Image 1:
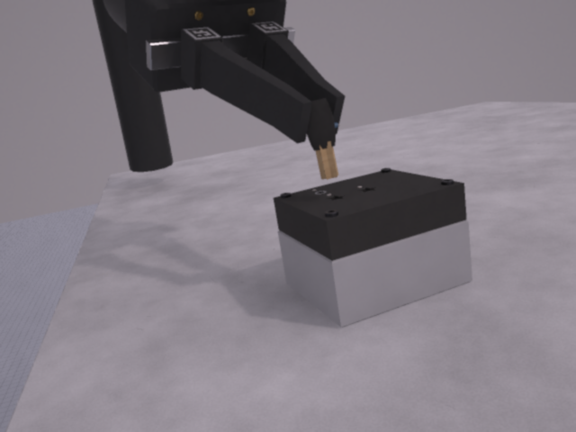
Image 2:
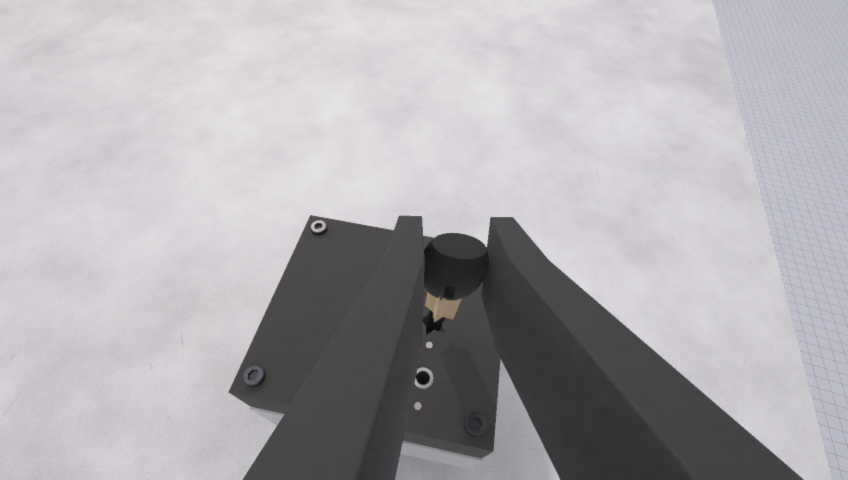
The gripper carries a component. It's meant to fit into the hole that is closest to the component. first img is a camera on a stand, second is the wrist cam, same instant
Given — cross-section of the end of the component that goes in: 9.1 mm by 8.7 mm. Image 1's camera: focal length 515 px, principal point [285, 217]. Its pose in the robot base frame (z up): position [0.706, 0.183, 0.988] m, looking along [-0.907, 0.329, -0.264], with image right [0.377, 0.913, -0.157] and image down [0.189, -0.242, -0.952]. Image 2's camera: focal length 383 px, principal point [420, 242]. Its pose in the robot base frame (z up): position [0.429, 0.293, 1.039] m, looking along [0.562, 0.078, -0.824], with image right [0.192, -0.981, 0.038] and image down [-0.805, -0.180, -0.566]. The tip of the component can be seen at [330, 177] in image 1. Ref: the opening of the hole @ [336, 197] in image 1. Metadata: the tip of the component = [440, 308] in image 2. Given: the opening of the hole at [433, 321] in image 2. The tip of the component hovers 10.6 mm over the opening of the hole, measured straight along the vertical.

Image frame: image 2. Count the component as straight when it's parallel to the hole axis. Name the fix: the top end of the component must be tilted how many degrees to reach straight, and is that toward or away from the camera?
5 degrees away from the camera
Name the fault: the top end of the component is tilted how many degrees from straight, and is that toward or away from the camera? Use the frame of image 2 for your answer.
5 degrees toward the camera
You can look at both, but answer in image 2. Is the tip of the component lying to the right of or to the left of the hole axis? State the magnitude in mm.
1.5 mm right
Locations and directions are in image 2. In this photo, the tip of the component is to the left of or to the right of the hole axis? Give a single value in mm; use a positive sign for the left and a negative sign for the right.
-1.5
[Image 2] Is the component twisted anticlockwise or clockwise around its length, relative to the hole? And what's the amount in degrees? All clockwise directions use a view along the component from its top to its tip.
3° anticlockwise
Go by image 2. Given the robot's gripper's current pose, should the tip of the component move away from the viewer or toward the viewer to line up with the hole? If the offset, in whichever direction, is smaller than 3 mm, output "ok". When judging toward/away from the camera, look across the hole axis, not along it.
ok
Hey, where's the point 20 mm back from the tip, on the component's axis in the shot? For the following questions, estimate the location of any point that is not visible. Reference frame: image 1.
[322, 138]
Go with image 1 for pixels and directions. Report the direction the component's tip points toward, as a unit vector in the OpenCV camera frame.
[0.22, 0.96, 0.20]
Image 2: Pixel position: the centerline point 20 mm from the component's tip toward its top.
[448, 281]
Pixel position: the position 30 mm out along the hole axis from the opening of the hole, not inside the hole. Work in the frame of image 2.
[441, 274]
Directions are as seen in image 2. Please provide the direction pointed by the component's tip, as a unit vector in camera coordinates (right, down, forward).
[-0.05, 0.49, 0.87]
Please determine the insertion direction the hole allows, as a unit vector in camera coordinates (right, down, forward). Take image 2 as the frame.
[-0.04, 0.57, 0.82]
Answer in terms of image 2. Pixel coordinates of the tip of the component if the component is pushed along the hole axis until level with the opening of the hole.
[438, 322]
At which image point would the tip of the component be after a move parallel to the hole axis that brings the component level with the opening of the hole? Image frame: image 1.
[333, 198]
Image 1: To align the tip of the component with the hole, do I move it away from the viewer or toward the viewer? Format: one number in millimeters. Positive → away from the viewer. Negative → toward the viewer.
+0.6
